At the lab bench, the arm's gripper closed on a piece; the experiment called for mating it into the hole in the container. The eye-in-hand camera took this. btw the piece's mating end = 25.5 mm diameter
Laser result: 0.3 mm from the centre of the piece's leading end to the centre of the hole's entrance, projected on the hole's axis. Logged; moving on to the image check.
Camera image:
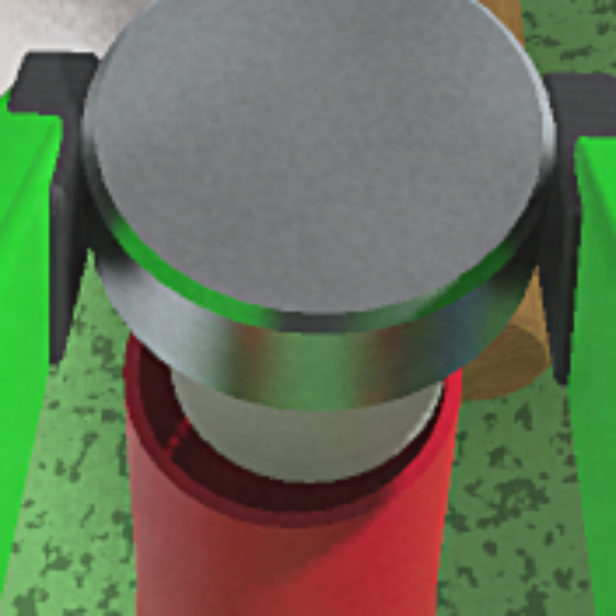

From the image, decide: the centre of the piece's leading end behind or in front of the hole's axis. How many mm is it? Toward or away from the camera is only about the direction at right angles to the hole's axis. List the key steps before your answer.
Leading end at [307, 352], hole at [292, 366]
Gap along the axis ≈ 0.3 mm
Pushed straight in, it lands at [307, 354]
Its miss has a component of 12.4 px away from the viewer
Scale that way ≈ 10.51 px/mm
Offset = 12.4 / 10.51 = 1.2 mm
Answer: Behind, 1.2 mm
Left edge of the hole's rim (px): [138, 360]
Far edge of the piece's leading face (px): [311, 235]
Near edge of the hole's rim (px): [287, 512]
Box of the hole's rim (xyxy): [139, 236, 446, 512]
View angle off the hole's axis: 32°
